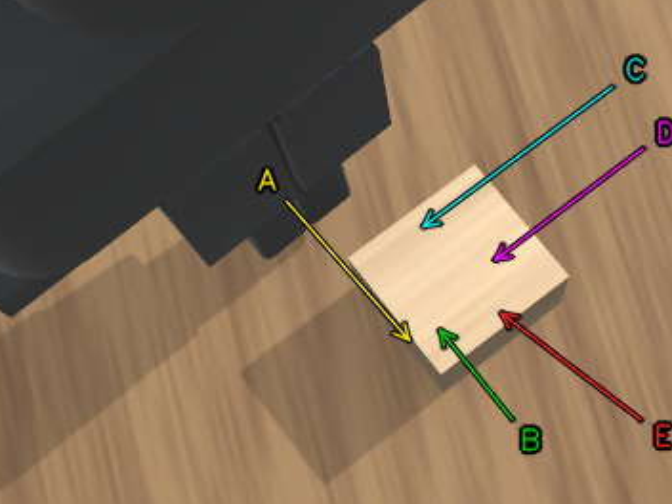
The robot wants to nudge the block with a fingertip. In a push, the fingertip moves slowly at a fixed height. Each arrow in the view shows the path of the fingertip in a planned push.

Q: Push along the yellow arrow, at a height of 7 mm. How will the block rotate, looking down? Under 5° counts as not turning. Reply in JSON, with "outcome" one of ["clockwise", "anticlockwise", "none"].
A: {"outcome": "anticlockwise"}
